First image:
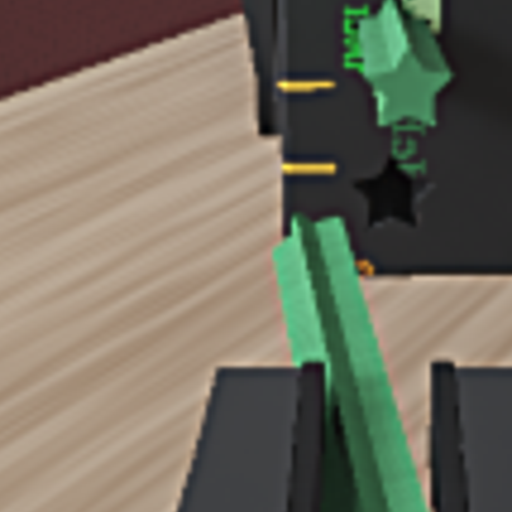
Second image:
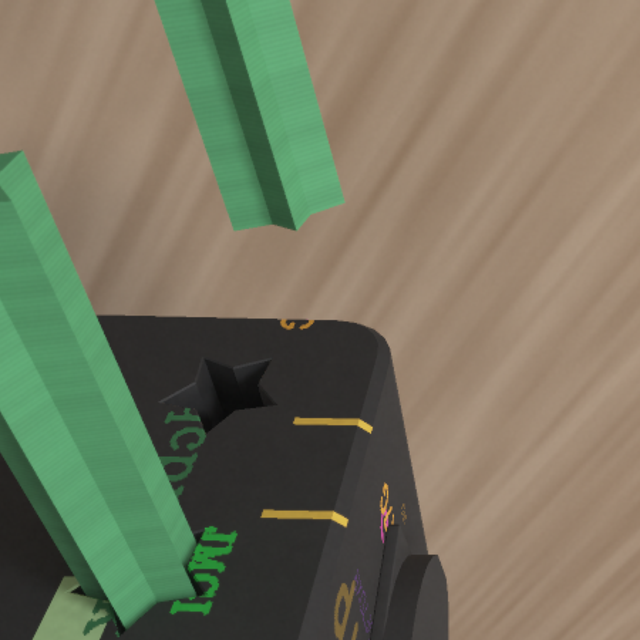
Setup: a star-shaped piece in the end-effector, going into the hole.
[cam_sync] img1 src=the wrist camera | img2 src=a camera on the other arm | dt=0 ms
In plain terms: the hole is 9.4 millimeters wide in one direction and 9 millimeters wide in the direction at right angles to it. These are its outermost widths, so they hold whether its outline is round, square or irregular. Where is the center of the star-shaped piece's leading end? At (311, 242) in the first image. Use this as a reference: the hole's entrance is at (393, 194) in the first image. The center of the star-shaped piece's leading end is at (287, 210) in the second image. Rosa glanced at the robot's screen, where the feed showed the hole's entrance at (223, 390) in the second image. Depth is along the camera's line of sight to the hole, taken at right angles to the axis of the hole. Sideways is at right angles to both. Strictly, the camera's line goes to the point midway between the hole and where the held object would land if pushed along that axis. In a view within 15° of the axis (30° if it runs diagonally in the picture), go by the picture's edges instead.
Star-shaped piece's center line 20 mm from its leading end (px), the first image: (336, 345)
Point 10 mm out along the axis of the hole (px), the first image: (397, 219)
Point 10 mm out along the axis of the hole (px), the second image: (190, 297)
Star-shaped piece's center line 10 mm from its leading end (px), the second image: (244, 72)
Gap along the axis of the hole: 0.0185 m
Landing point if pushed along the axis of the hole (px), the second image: (333, 394)
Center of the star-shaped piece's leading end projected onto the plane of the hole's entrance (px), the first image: (313, 194)

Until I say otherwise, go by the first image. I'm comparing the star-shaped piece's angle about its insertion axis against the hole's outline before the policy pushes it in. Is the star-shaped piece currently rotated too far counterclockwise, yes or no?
Yes.

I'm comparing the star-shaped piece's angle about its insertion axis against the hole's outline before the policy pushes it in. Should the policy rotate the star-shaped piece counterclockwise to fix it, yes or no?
No.

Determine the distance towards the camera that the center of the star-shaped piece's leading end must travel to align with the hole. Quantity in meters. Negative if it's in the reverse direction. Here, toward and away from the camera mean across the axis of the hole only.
-0.0007

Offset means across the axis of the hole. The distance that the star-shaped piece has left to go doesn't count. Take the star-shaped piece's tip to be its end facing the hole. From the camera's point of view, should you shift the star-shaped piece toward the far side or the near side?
The far side

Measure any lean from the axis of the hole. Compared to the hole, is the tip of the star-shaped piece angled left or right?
Left.

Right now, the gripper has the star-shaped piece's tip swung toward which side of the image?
Left

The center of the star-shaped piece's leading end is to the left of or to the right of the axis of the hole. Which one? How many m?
Left, 0.0092 m

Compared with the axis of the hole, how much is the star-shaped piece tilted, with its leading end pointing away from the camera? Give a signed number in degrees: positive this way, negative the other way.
-10.1

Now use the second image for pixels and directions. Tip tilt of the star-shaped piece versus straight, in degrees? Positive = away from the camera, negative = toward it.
-11.8°

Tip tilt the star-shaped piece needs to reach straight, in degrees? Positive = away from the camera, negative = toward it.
+11.8°
